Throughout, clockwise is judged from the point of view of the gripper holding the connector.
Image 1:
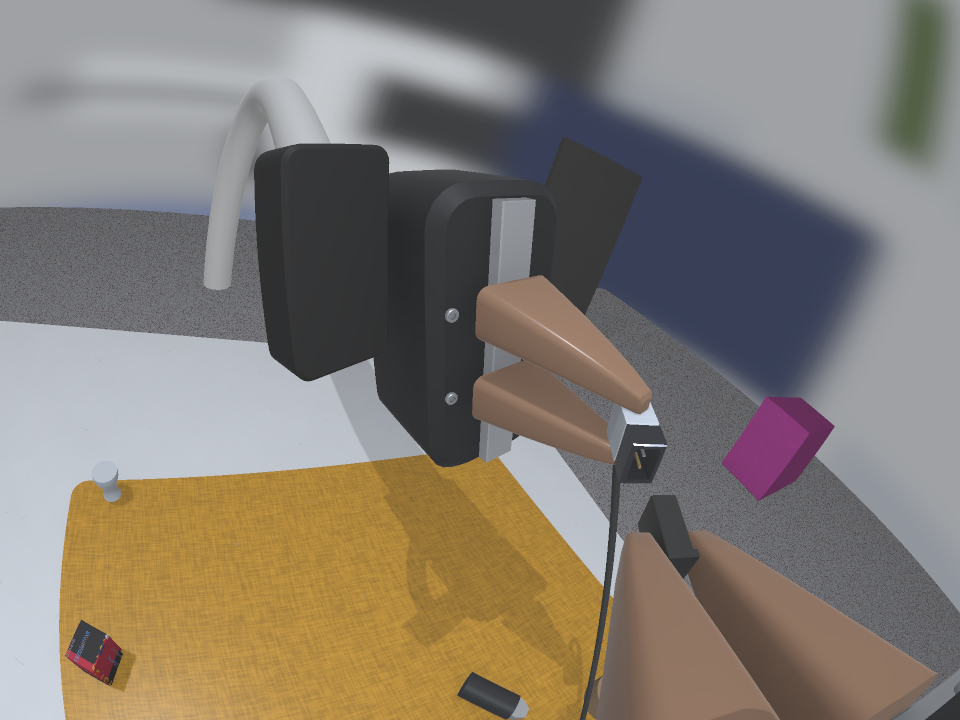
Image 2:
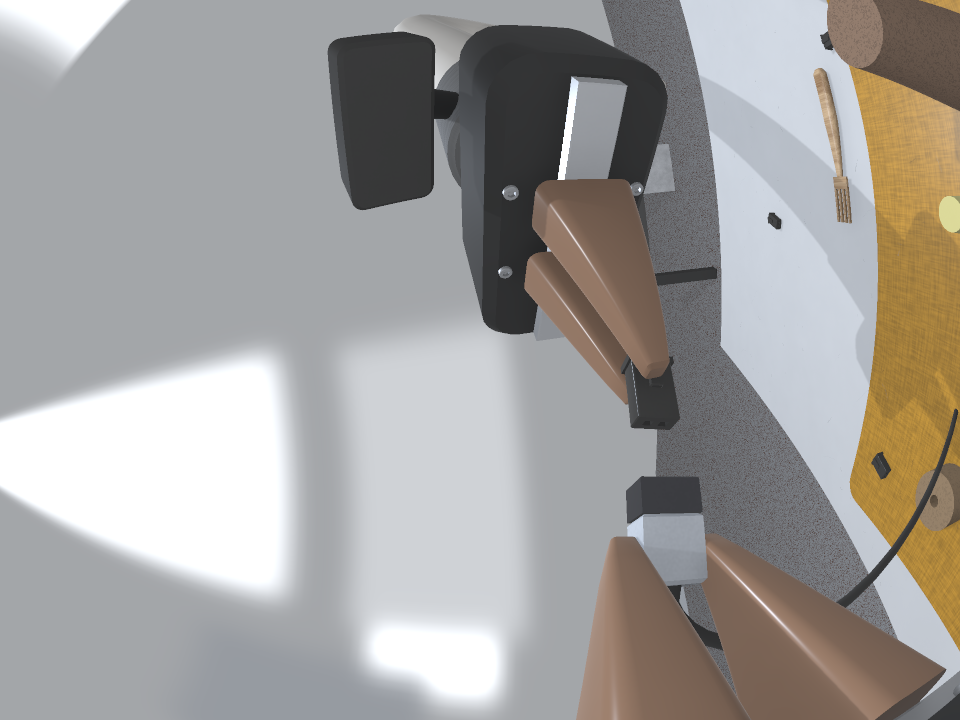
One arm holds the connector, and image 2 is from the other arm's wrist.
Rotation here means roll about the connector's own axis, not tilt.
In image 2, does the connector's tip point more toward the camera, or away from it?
toward
